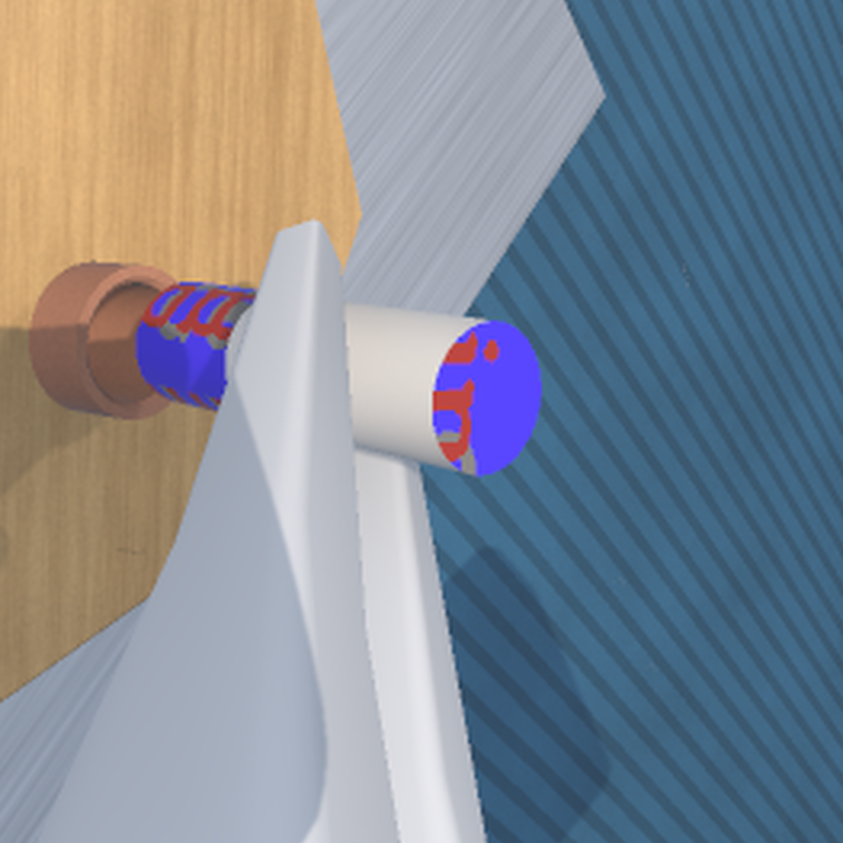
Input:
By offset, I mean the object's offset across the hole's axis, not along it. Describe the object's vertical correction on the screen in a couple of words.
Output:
Move it down

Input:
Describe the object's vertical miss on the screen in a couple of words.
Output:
Too far up

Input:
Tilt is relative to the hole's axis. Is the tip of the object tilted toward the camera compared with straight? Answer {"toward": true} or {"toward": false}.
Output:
{"toward": false}

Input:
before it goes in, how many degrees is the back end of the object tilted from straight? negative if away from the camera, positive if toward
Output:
+7.4°

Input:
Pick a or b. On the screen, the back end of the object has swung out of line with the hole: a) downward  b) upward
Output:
a

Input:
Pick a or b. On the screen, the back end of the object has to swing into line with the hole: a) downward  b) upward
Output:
b
